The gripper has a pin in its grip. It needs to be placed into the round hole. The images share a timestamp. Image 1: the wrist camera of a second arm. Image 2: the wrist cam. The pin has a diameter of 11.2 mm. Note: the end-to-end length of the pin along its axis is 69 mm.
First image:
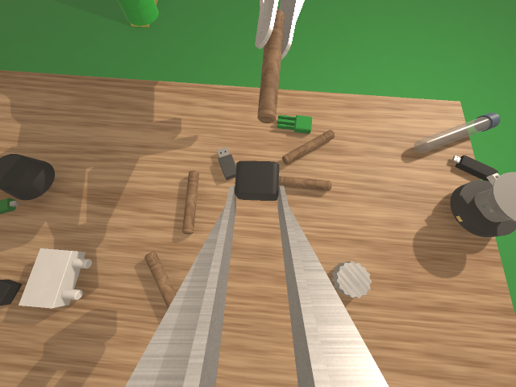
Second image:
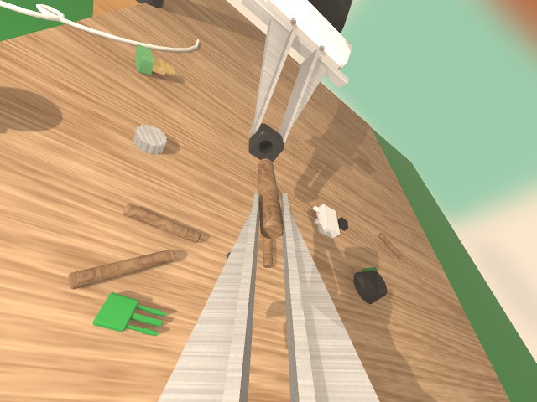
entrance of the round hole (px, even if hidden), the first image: (260, 166)
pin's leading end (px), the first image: (266, 120)
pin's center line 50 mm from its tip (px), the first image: (273, 42)
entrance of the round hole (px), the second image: (265, 147)
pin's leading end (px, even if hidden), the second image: (265, 165)
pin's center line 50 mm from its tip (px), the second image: (269, 207)
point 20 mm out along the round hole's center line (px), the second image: (266, 159)
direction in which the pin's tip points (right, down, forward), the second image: [-0.06, -0.61, 0.79]
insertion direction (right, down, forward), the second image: [-0.05, -0.68, 0.73]
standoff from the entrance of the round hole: 29.4 mm
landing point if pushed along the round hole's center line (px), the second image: (263, 146)
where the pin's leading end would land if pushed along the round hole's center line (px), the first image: (264, 166)

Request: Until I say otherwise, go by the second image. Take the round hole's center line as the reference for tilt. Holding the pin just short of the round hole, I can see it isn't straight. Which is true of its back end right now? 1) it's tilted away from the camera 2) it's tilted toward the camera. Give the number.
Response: 2

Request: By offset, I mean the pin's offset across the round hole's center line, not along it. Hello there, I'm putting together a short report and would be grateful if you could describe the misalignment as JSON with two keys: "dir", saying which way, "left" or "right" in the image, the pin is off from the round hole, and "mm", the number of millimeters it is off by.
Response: {"dir": "left", "mm": 1.6}

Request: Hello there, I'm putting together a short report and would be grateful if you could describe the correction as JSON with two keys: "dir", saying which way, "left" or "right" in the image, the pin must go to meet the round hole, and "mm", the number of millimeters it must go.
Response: {"dir": "right", "mm": 1.6}

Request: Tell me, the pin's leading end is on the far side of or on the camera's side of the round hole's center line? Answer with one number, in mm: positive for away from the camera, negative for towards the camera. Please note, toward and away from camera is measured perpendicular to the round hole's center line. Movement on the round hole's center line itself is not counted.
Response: -1.2

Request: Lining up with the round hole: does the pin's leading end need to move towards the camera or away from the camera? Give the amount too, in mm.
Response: away, 1.2 mm
